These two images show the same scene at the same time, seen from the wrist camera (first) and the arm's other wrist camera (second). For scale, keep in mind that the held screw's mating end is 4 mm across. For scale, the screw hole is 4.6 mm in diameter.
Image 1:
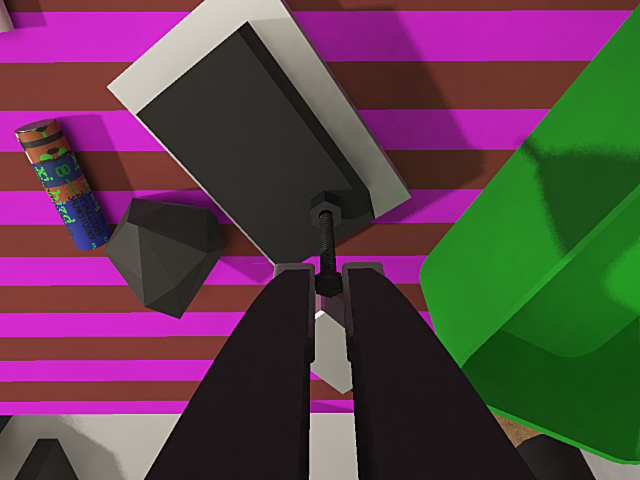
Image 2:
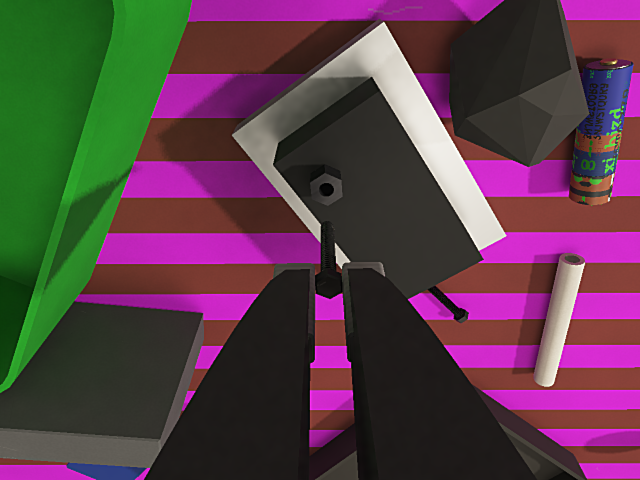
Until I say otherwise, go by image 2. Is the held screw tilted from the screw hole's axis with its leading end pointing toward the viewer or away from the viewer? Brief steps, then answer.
If it were straight, the held screw would be seen about 29° from end-on
It's seen about 27° from end-on
Its rear end leans 29 - 27 = 2° toward the viewer, so its leading end points away from the viewer
Answer: away

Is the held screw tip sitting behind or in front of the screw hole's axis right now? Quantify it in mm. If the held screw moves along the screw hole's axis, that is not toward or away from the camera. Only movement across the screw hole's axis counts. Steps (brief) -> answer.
Image 2: leading end at [327, 226], screw hole at [326, 189]
Image 1: leading end at [326, 218], screw hole at [326, 216]
Let g be the gap along the axis, d the offset away from image 2's camera, and s the offset to the right in image 2
s ≈ -0.1 mm
In image 2 it looks 10.6 mm out along the axis: 0.41 g + 0.91 d = 10.6
In image 1 it looks 0.7 mm out along the axis: 0.49 g - 0.87 d = 0.7
Solving: g = 12.3 mm, d = 6.1 mm
Answer: 6.1 mm behind

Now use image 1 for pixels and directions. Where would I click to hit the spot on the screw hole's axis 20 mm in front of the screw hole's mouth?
[327, 251]

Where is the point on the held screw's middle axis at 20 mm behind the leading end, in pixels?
[327, 260]

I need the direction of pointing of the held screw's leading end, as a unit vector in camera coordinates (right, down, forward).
[-0.01, -0.56, 0.83]

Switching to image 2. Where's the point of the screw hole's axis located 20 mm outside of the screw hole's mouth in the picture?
[327, 220]

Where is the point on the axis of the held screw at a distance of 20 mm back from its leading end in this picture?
[328, 263]

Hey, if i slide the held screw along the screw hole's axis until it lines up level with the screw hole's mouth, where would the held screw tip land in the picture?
[326, 207]

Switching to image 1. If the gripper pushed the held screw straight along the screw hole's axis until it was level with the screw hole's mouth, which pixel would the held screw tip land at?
[325, 199]
